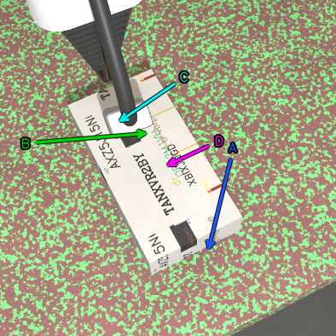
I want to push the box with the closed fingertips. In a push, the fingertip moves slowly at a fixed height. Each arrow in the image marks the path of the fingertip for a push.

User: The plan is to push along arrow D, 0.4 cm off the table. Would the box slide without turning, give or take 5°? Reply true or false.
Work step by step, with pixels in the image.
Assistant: The push goes from (208, 146) to (168, 164).
In the image, it goes mostly left.
The center of mass is at (151, 166). Projected to the push's height, it's at (152, 172).
The push's line passes through the center of mass.
Pushing left, through the center of mass, slides it with almost no turn.
Answer: true
